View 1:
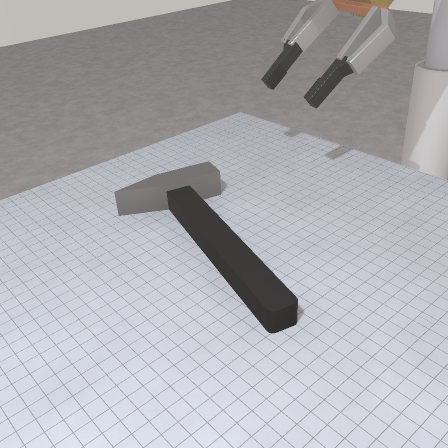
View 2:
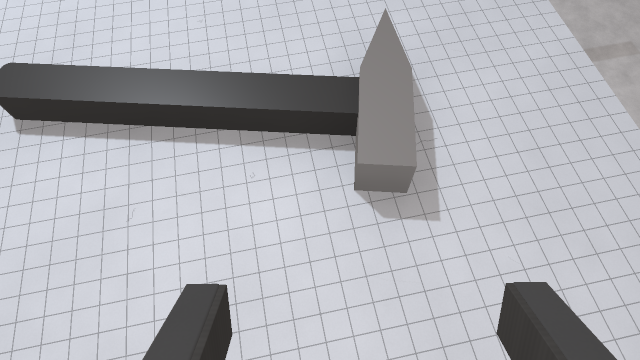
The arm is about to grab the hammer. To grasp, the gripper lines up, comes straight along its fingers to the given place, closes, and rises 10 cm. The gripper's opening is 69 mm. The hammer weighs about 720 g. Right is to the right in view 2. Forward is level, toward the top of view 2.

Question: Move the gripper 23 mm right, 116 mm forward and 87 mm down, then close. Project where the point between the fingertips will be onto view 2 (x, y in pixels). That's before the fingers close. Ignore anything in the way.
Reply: [382, 131]

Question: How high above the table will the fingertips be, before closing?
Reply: 15 mm

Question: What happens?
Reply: It's held firmly, and lifts cleanly.
